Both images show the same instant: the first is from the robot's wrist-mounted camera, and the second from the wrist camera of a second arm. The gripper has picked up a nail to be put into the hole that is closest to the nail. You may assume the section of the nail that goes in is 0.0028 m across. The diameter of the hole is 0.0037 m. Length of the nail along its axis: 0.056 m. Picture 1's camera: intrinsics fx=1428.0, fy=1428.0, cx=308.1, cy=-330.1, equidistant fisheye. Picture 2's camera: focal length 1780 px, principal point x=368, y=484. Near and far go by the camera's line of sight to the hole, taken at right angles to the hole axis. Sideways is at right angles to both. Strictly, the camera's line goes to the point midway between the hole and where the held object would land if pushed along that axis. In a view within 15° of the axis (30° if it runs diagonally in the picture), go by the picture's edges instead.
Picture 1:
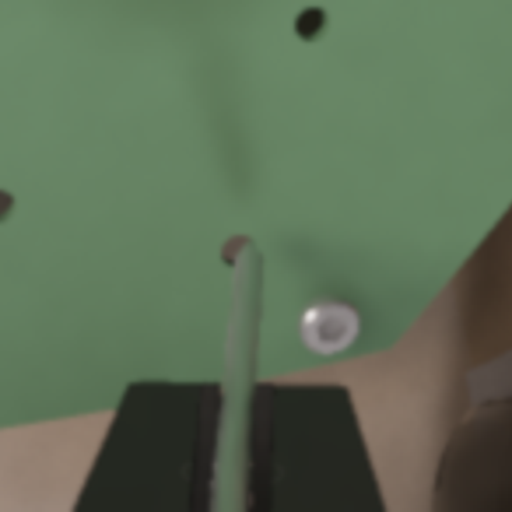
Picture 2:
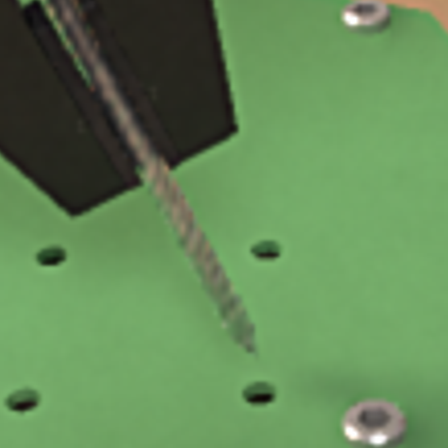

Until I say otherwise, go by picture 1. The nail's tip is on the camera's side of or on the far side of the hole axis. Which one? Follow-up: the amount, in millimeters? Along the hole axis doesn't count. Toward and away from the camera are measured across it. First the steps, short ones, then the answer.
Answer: Picture 1: tip at x=251, y=241, hole at x=238, y=250
Picture 2: tip at x=257, y=358, hole at x=260, y=393
Let g be the gap along the axis, d the offset away from picture 1's camera, and s the offset to the right in picture 1
s ≈ 1.6 mm
In picture 1 it looks -0.2 mm out along the axis: 0.52 g + 0.86 d - 0.01 s = -0.2
In picture 2 it looks 3.7 mm out along the axis: 0.76 g - 0.5 d + 0.42 s = 3.7
Solving: g = 2.7 mm, d = -1.9 mm
=> camera's side, 1.9 mm
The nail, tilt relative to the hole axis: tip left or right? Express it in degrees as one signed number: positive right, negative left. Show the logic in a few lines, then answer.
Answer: Tip at x=251, y=241
30 mm back along its center line: x=237, y=409
If it were straight, that would be at x=354, y=397
The difference has a component of 104.0 px left
At about 12.34 px/mm, that's 104.0 / 12.34 = 8.4 mm
Its tail end leans asin(8.4 / 30) = 16° that way, so its tip points right
=> 16
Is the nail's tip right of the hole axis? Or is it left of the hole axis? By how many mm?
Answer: right, 1.6 mm
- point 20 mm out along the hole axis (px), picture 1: x=298, y=347
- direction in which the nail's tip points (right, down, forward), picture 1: [0.00, -0.08, 1.00]
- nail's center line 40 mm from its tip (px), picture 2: x=95, y=63
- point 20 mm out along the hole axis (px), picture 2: x=245, y=238
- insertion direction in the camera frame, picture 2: [0.03, 0.72, 0.69]
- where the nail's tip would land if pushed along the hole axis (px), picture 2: x=259, y=378
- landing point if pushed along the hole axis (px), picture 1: x=243, y=229
